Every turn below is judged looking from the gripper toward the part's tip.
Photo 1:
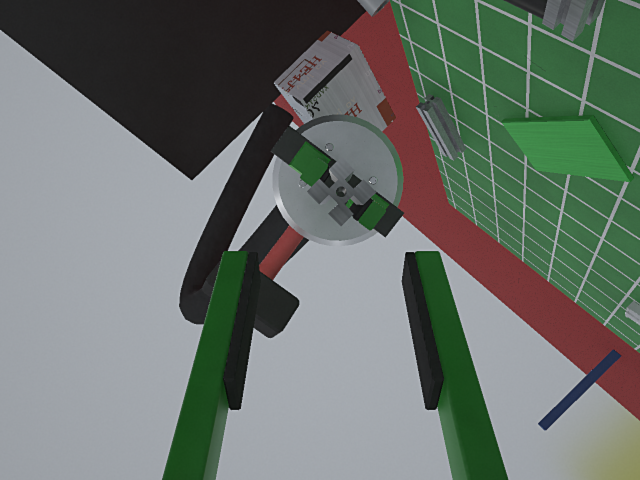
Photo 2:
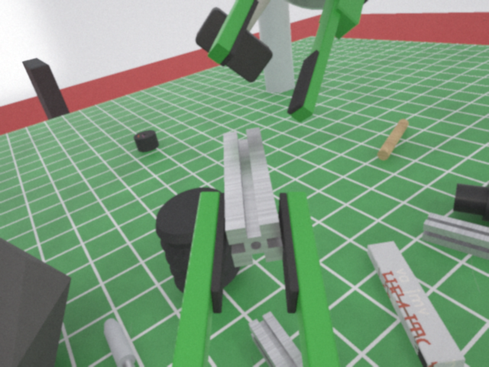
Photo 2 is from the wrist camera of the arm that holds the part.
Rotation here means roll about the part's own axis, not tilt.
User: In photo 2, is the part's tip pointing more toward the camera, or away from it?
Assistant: Away

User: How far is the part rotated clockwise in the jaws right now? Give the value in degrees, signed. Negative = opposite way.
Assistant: -9

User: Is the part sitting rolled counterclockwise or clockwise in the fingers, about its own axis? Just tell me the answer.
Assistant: Counterclockwise
